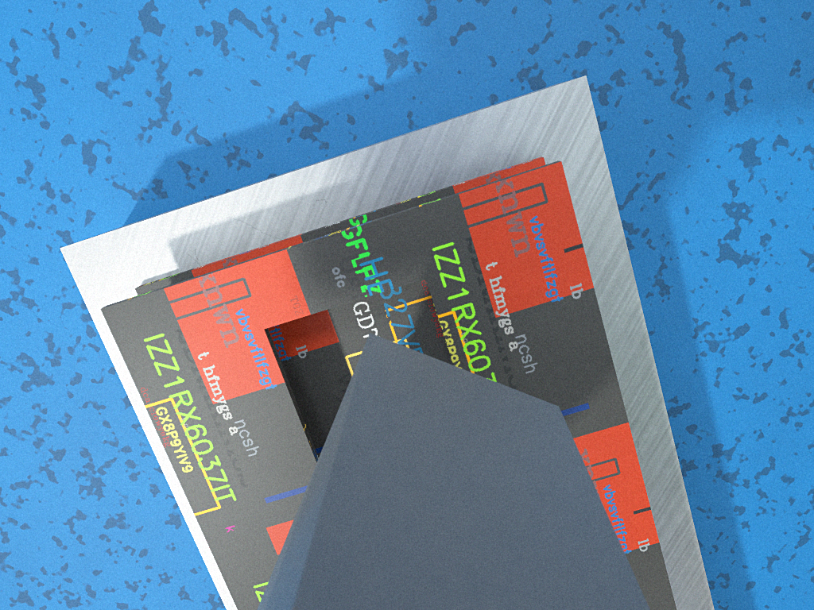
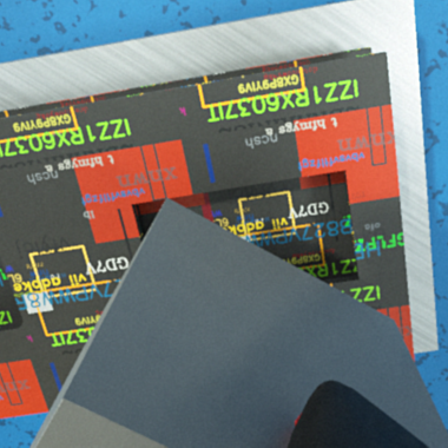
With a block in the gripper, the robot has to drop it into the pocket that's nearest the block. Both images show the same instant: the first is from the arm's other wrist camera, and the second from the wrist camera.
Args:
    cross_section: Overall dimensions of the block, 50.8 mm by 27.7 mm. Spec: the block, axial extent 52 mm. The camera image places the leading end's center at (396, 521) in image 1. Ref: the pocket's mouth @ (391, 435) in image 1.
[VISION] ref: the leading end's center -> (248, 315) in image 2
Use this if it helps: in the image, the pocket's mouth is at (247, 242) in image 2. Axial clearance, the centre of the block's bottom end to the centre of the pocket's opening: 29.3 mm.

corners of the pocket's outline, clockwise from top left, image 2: (131, 204), (345, 169), (359, 279), (158, 309)

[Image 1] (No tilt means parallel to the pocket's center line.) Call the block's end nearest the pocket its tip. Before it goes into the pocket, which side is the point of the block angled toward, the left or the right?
It's angled toward the right.

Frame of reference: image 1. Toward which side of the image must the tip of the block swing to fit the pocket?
Left
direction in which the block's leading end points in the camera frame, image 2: [0.02, -0.27, 0.96]
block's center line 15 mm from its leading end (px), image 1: (390, 592)
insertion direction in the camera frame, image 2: [0.01, -0.30, 0.96]
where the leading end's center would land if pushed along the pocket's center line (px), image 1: (399, 432)
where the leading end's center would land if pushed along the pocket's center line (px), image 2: (249, 248)
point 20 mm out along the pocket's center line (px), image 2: (246, 284)
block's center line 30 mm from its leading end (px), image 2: (245, 433)

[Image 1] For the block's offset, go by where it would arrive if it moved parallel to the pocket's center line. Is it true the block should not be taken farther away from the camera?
No

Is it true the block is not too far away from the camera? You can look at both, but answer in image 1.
Yes

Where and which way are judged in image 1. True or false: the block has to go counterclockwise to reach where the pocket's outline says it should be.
True.

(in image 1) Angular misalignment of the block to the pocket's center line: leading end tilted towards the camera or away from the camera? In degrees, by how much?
towards, 1°
